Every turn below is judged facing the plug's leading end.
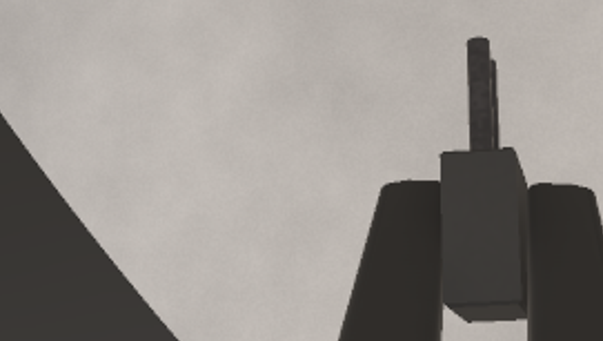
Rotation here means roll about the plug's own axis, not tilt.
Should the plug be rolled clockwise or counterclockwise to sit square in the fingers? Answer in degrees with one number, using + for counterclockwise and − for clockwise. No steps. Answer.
7
